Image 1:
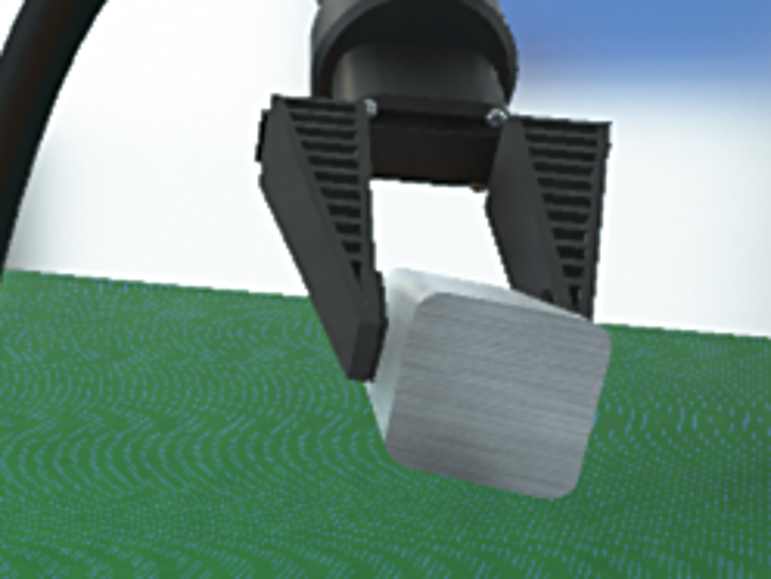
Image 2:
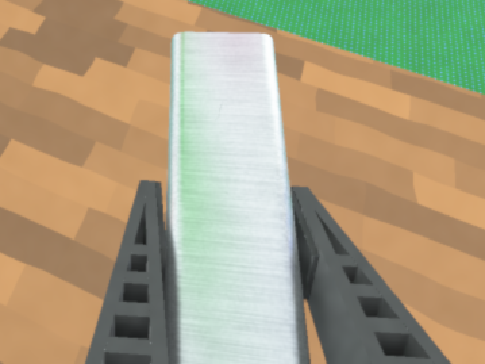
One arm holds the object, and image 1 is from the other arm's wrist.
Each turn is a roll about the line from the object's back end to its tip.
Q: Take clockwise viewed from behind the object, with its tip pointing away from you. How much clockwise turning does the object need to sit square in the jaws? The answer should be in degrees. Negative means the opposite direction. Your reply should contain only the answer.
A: 4.3
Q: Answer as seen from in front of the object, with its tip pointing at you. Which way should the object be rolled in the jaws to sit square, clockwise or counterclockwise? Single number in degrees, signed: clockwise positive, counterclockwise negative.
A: -4.3
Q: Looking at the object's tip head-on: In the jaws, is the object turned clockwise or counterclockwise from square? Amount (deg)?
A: 4.3 degrees clockwise
